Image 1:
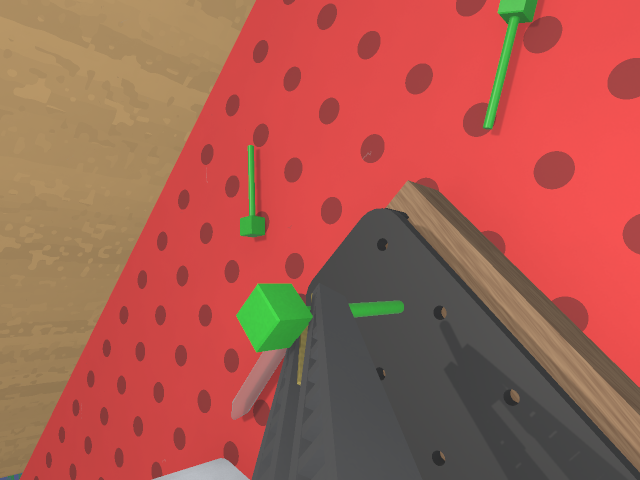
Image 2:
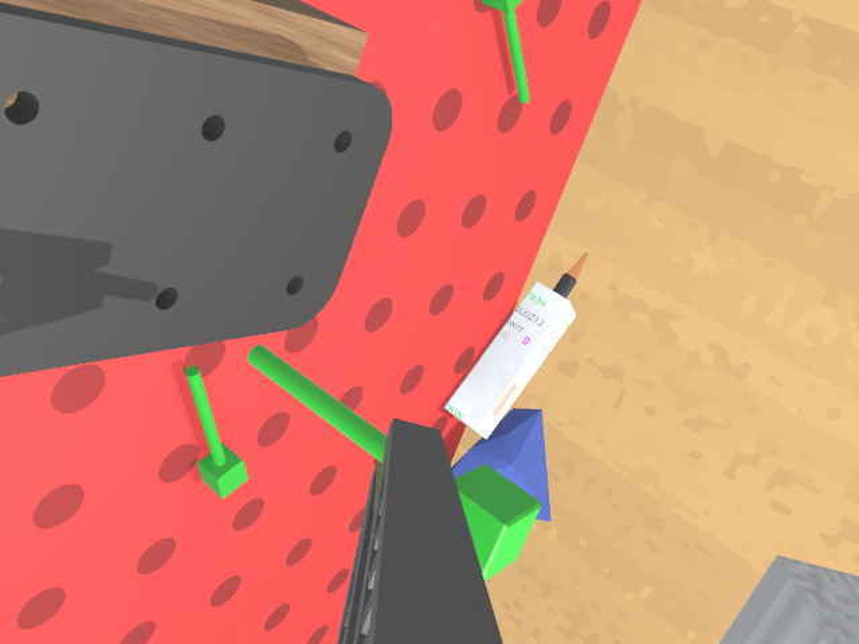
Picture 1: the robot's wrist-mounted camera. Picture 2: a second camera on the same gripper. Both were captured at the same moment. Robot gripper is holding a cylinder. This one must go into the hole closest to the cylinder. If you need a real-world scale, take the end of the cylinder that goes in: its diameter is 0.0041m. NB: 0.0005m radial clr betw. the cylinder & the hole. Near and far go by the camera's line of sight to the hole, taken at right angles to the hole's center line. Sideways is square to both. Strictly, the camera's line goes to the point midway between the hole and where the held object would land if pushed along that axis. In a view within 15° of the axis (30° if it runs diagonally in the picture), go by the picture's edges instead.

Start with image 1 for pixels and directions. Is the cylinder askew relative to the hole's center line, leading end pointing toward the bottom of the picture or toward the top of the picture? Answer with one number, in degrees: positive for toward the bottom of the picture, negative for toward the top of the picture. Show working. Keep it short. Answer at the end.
Leading end at (398, 306)
50 mm back along its center line: (287, 315)
If it were straight, that would be at (290, 310)
The difference has a component of 4.8 px toward the bottom of the picture
At about 4.08 px/mm, that's 4.8 / 4.08 = 1.2 mm
Its rear end leans asin(1.2 / 50) = 1° that way, so its leading end points toward the top of the picture
Answer: -1
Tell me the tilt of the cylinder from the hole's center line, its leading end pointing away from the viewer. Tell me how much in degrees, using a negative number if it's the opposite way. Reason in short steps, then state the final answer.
Leading end at (398, 306)
50 mm back along its center line: (287, 315)
If it were straight, that would be at (290, 310)
The difference has a component of 4.0 px away from the viewer
At about 2.87 px/mm, that's 4.0 / 2.87 = 1.4 mm
Its rear end leans asin(1.4 / 50) = 2° that way, so its leading end points toward the viewer
Answer: -2
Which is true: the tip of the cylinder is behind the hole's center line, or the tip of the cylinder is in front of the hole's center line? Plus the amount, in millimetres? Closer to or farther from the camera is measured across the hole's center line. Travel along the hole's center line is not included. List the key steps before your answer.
Image 1: leading end at (398, 306), hole at (439, 312)
Image 2: leading end at (256, 354), hole at (166, 298)
Let g be the gap along the axis, d the offset away from image 1's camera, and s the offset downward in image 1
s ≈ -2.6 mm
In image 1 it looks 12.8 mm out along the axis: 0.46 g + 0.89 d + 0.01 s = 12.8
In image 2 it looks 18.8 mm out along the axis: 0.74 g + 0.04 d - 0.67 s = 18.8
Solving: g = 22.9 mm, d = 2.6 mm
Answer: 2.6 mm behind
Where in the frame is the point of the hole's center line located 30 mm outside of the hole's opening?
(394, 315)
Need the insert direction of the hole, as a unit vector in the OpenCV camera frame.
[0.66, 0.09, 0.75]
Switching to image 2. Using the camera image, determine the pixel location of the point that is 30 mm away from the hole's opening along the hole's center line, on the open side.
(265, 379)
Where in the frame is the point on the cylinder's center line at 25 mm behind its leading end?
(350, 424)
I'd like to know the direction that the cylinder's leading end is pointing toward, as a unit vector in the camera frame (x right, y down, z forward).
[-0.75, -0.46, 0.47]
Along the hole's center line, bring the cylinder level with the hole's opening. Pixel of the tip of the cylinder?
(182, 295)
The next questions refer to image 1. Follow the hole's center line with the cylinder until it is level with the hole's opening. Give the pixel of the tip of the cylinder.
(432, 305)
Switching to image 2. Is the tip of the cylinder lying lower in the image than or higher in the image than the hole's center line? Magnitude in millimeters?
2.4 mm higher
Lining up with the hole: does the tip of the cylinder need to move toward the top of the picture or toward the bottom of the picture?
Down
